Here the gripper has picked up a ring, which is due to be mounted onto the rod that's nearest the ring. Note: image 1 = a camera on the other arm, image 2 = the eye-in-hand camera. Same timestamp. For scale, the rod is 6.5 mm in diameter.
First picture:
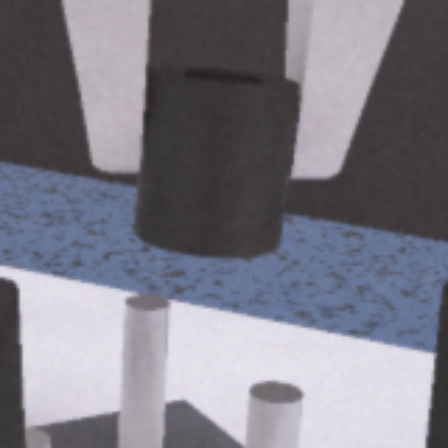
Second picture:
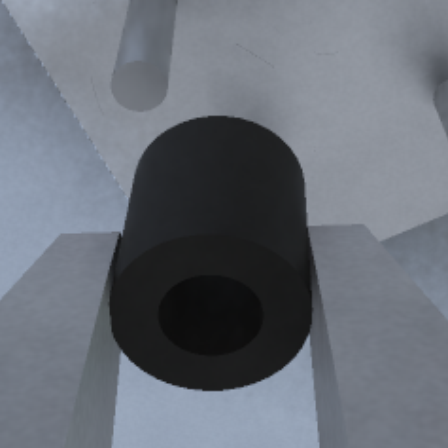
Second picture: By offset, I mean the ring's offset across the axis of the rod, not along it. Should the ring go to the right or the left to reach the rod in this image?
The left

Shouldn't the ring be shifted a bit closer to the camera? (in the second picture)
Yes

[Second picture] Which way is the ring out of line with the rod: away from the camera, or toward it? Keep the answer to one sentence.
It is out of line away from the camera.

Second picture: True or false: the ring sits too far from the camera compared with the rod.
True

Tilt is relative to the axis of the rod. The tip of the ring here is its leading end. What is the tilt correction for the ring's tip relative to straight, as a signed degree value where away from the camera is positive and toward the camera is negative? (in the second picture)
+3°

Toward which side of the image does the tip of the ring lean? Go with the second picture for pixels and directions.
Right

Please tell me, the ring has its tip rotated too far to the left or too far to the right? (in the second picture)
Too far to the right.

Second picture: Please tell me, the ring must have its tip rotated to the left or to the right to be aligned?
To the left.
